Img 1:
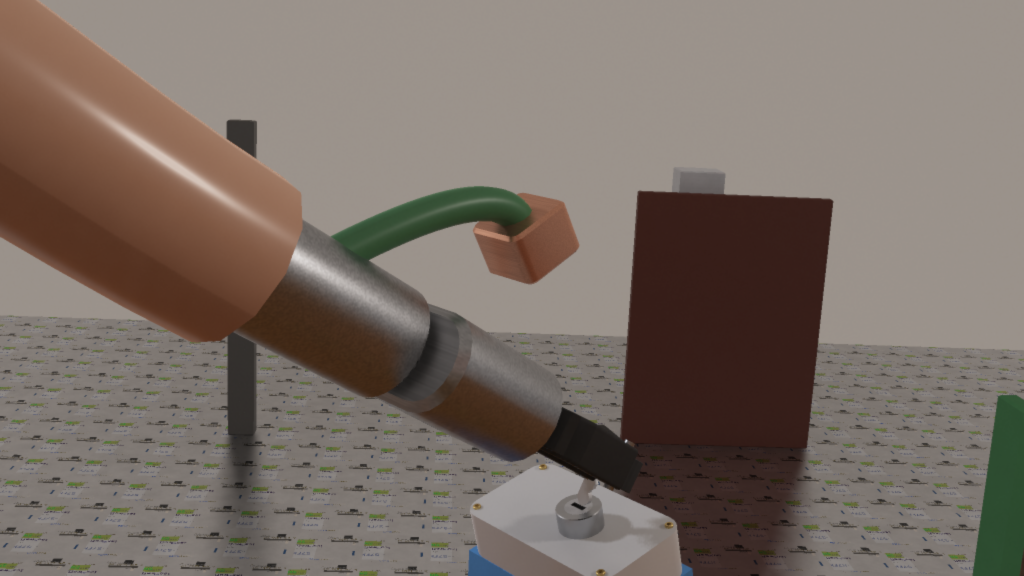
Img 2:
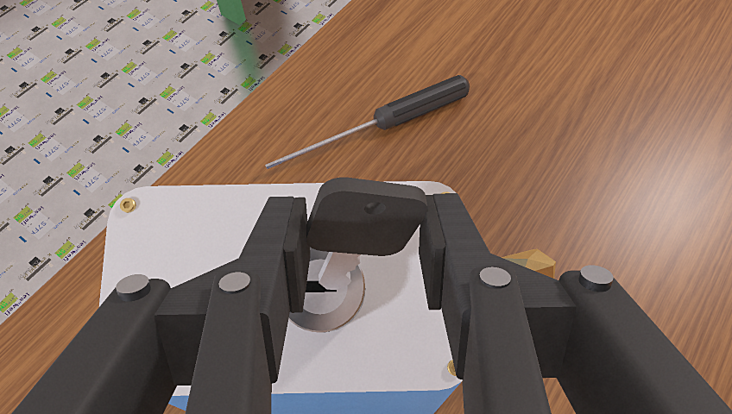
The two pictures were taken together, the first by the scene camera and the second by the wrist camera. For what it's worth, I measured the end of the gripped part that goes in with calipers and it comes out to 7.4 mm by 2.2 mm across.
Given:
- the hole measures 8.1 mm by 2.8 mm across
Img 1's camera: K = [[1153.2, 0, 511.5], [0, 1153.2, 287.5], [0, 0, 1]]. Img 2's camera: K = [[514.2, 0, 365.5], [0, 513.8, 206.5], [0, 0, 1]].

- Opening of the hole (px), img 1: [578, 506]
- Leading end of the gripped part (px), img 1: [581, 504]
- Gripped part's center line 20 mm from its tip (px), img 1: [597, 468]
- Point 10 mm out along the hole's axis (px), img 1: [575, 488]
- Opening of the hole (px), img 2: [320, 286]
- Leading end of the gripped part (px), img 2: [331, 285]
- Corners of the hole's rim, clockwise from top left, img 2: [303, 280], [336, 280], [336, 291], [303, 292]
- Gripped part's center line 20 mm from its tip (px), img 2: [353, 242]
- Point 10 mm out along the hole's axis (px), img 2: [316, 282]
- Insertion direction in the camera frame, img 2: [0.00, 0.23, 0.97]
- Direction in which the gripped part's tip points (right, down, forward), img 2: [-0.29, 0.57, 0.77]
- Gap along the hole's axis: 2 mm
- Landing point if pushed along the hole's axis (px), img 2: [331, 286]
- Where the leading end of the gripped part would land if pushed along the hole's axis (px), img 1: [582, 508]
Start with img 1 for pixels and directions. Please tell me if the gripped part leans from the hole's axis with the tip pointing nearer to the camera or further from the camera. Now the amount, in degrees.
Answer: 0 deg
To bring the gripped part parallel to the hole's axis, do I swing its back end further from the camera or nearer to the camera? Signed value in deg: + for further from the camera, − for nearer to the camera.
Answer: 0
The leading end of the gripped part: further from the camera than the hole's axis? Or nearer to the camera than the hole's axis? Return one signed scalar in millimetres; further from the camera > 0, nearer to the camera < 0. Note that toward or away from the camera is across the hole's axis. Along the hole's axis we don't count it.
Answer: -2
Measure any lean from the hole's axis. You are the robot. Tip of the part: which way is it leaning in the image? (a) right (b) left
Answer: b
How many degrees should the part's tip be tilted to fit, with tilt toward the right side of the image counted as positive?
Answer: 28°
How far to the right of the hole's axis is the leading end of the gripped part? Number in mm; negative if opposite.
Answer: 2
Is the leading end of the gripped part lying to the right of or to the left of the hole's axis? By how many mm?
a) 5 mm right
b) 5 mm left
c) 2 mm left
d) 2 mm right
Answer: d
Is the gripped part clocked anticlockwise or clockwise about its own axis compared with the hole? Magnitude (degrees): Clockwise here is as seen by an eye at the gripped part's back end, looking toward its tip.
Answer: 0 deg
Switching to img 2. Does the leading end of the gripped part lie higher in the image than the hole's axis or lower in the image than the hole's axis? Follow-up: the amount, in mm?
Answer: 0 mm
